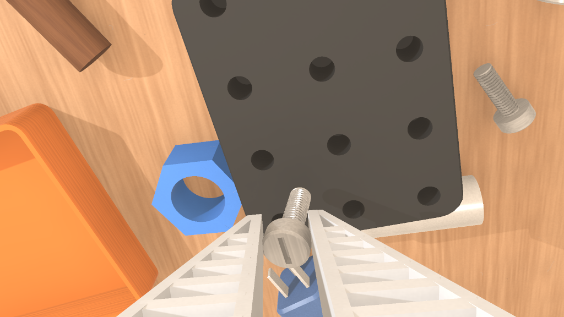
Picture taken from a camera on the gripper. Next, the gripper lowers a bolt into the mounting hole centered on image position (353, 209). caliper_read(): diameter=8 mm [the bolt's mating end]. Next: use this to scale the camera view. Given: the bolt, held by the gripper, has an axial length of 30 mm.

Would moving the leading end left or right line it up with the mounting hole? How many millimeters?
Right, 19 mm

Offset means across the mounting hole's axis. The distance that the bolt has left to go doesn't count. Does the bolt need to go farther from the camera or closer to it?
Farther from the camera, by 12 mm.

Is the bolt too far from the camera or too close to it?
Too close to the camera, by 12 mm.

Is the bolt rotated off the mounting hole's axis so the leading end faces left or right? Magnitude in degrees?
Right, 8 degrees

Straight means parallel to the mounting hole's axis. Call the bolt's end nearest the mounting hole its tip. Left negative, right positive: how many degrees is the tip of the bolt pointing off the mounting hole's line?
8°
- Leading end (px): (300, 195)
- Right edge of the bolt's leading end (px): (311, 196)
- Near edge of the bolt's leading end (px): (299, 187)
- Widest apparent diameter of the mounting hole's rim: 22 px
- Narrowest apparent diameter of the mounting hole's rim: 18 px
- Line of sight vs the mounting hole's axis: 35 degrees
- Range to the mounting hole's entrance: 17.7 cm
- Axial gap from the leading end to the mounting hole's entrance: 7 mm
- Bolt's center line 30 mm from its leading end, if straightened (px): (298, 249)
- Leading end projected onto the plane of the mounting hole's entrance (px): (301, 185)
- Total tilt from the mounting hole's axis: 8 degrees
